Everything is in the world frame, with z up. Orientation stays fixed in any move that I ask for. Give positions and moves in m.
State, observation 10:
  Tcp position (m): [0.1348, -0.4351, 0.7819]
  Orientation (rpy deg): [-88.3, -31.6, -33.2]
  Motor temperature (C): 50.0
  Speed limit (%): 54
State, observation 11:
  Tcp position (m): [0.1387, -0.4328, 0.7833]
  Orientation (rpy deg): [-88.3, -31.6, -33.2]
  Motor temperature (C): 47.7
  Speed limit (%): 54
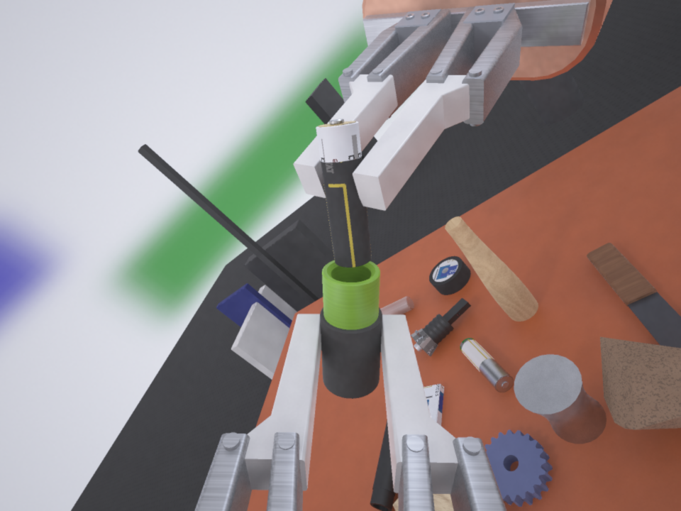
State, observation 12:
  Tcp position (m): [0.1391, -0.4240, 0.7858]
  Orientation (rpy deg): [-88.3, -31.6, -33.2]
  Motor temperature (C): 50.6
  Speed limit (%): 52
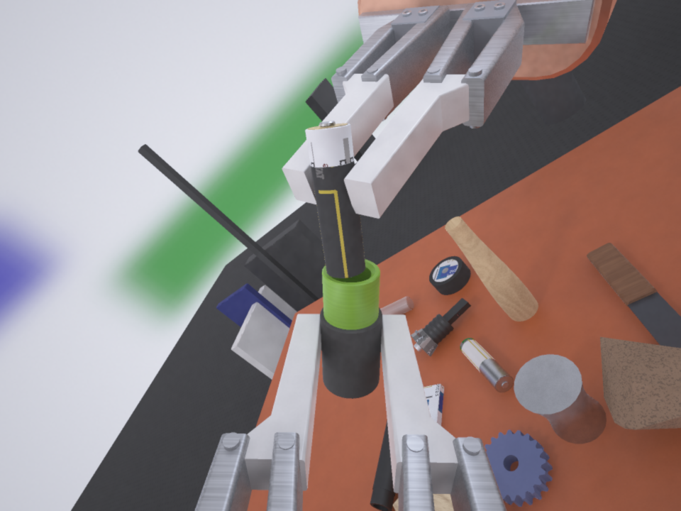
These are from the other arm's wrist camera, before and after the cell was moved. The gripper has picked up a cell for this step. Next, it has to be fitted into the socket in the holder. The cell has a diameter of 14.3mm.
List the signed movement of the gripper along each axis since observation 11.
[0.0004, 0.0088, 0.0025]
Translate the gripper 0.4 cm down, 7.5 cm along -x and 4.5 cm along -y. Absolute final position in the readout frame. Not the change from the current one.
[0.0641, -0.4690, 0.7818]
